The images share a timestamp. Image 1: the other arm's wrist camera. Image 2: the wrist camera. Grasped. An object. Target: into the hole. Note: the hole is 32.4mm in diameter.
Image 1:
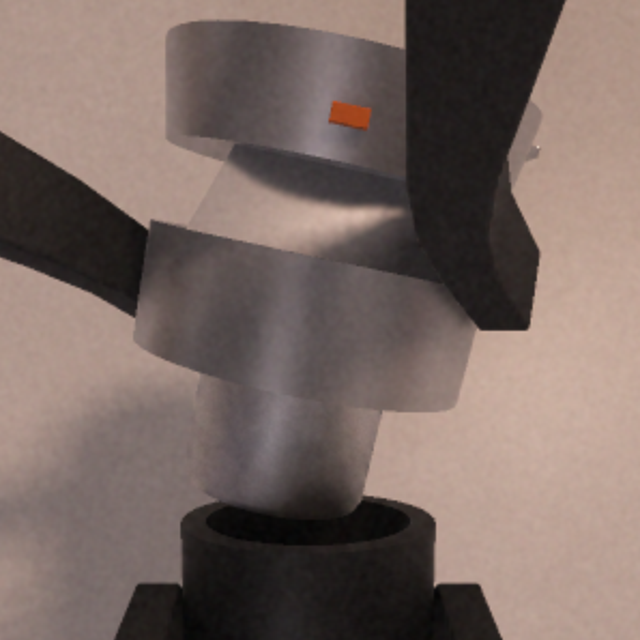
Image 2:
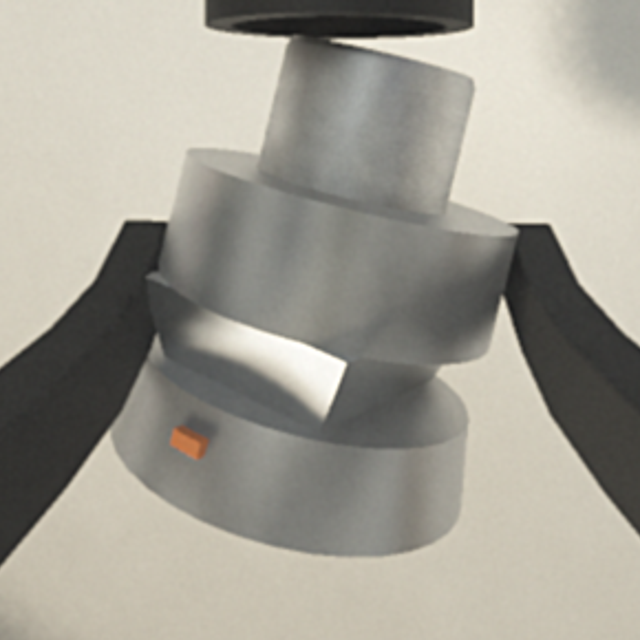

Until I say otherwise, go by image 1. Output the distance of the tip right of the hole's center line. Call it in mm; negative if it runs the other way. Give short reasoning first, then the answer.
Tip at (272, 486), hole at (308, 518)
Gap along the axis ≈ 4.4 mm
Pushed straight in, it lands at (272, 513)
Its miss has a component of 35.6 px left
Scale that way ≈ 6.21 px/mm
Offset = 35.6 / 6.21 = 5.7 mm
Answer: -5.7
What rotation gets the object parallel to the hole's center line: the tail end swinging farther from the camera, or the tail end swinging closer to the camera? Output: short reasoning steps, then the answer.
If it were straight, the object would be seen about 79° from end-on
It's seen about 72° from end-on
Its tail end leans 79 - 72 = 7° closer to the camera, so its tip points farther from the camera
Answer: farther
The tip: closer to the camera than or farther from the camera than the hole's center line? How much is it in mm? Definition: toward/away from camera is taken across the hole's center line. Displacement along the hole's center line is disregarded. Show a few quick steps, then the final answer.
Image 1: tip at (272, 486), hole at (308, 518)
Image 2: tip at (382, 57), hole at (338, 28)
Let g be the gap along the axis, d the offset away from image 1's camera, and s the offset to the right in image 1
s ≈ -5.7 mm
In image 1 it looks 5.1 mm out along the axis: 0.97 g + 0.24 d + 0.01 s = 5.1
In image 2 it looks 6.6 mm across the axis (right is positive): 0.52 d - 0.85 s = 6.6
Solving: g = 4.5 mm, d = 3.4 mm
Answer: farther, 3.4 mm
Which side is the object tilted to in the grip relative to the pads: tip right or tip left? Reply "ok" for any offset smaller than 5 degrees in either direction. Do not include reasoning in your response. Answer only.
left
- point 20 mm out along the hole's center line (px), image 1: (308, 392)
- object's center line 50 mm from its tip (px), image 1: (338, 165)
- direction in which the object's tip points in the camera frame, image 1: [-0.20, 0.94, 0.26]
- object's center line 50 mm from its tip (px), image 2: (304, 380)
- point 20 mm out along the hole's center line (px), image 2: (337, 161)
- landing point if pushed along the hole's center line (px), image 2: (382, 28)
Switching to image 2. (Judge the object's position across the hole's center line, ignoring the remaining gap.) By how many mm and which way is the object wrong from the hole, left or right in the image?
6.6 mm right
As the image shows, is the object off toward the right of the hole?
Yes
